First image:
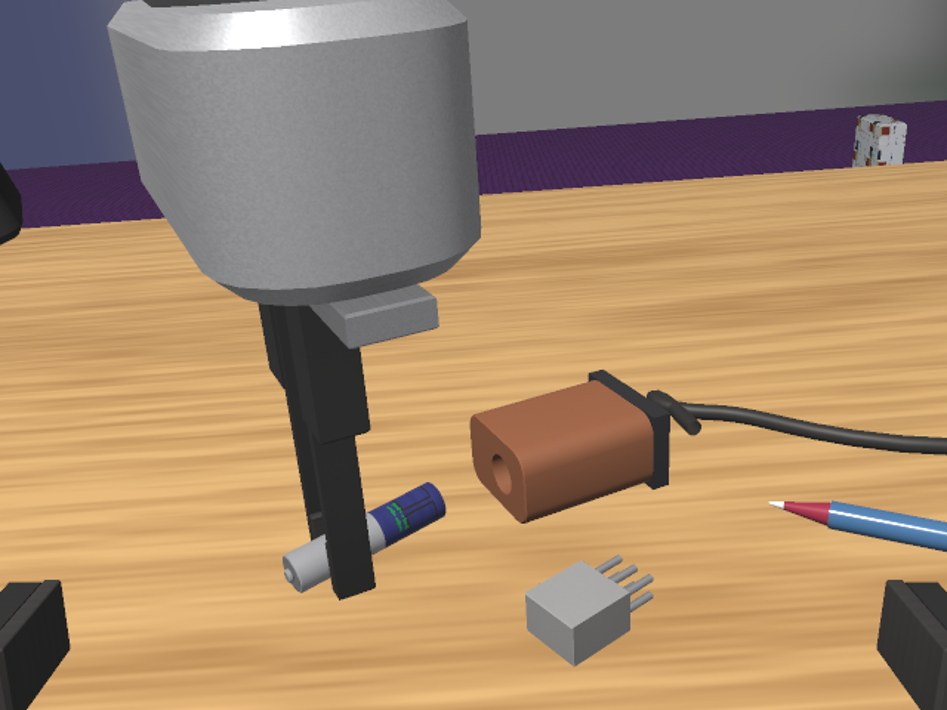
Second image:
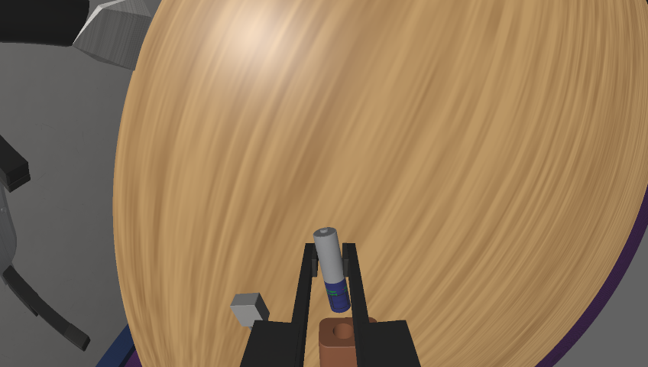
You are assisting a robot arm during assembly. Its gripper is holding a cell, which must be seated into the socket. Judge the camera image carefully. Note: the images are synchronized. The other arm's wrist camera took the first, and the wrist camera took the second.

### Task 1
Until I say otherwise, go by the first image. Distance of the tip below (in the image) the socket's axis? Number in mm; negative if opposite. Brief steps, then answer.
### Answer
Tip at [436, 499], socket at [501, 474]
Gap along the axis ≈ 21.1 mm
Pushed straight in, it lands at [504, 477]
Its miss has a component of 3.9 px down in the image
Scale that way ≈ 3.57 px/mm
Offset = 3.9 / 3.57 = 1.1 mm
Answer: 1.1
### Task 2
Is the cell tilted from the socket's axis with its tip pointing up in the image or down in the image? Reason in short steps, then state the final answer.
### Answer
Tip at [436, 499]
30 mm back along its center line: [340, 549]
If it were straight, that would be at [330, 532]
The difference has a component of 18.6 px down in the image
At about 3.9 px/mm, that's 18.6 / 3.9 = 4.8 mm
Its rear end leans asin(4.8 / 30) = 9° that way, so its tip points up in the image
Answer: Up
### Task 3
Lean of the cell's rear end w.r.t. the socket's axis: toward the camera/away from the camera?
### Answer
Toward
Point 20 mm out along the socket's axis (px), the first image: [436, 494]
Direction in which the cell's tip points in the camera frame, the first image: [0.80, -0.35, 0.48]
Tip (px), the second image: [340, 306]
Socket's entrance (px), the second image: [343, 331]
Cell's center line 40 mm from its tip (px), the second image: [326, 239]
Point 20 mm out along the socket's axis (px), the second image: [344, 307]
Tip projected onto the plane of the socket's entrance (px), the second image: [339, 331]
